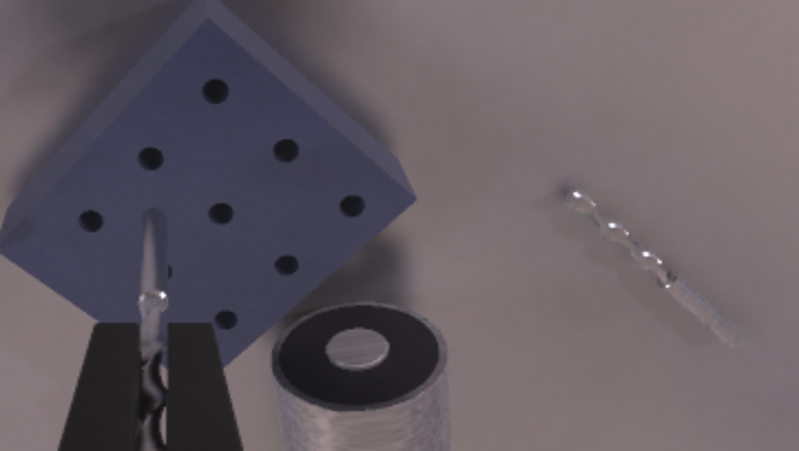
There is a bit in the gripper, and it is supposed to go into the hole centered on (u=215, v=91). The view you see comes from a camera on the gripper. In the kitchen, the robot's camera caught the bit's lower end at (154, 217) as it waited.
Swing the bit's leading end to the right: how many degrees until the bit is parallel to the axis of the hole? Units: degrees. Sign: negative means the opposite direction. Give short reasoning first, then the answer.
Leading end at (154, 217)
50 mm back along its center line: (152, 434)
If it were straight, that would be at (147, 434)
The difference has a component of 4.9 px to the right
At about 8.8 px/mm, that's 4.9 / 8.8 = 0.6 mm
Its back end leans asin(0.6 / 50) = 1° that way, so its leading end points to the left
Final answer: +1

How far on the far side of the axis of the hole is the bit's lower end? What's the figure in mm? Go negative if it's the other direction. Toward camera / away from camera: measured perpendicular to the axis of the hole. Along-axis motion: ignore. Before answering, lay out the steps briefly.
Leading end at (154, 217), hole at (215, 91)
Gap along the axis ≈ 12.6 mm
Pushed straight in, it lands at (155, 181)
Its miss has a component of 87.9 px further from the camera
Scale that way ≈ 5.5 px/mm
Offset = 87.9 / 5.5 = 16.0 mm
Final answer: +16.0

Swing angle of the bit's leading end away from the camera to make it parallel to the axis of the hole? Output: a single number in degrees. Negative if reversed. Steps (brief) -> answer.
Leading end at (154, 217)
50 mm back along its center line: (152, 434)
If it were straight, that would be at (147, 434)
The difference has a component of 0.0 px further from the camera
At about 6.64 px/mm, that's 0.0 / 6.64 = 0.0 mm
Its back end leans asin(0.0 / 50) = 0° that way
Final answer: 0
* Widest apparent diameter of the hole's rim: 27 px
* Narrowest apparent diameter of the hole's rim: 25 px
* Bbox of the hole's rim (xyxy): [201, 78, 228, 104]
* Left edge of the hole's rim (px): (201, 92)
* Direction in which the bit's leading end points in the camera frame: [-0.01, -0.51, 0.86]
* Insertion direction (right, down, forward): [0.00, -0.51, 0.86]
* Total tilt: 1°
